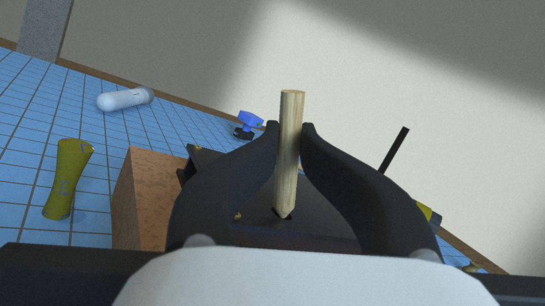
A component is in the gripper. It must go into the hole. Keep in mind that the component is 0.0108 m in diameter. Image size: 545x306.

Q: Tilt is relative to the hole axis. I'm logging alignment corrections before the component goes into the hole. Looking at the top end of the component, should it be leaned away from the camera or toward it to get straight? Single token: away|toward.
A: away
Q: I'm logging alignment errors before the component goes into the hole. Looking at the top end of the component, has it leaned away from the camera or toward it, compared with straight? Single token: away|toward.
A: toward
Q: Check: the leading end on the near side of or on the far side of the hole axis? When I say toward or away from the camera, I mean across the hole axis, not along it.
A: Near side
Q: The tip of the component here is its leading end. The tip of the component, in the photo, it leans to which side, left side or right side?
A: right
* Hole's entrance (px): [281, 213]
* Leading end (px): [283, 216]
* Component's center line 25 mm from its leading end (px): [286, 172]
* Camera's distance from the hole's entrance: 16.7 cm
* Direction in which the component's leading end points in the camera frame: [-0.06, 0.94, 0.34]
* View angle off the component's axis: 59 deg
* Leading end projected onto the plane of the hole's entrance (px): [282, 217]
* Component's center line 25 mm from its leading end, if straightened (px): [304, 174]
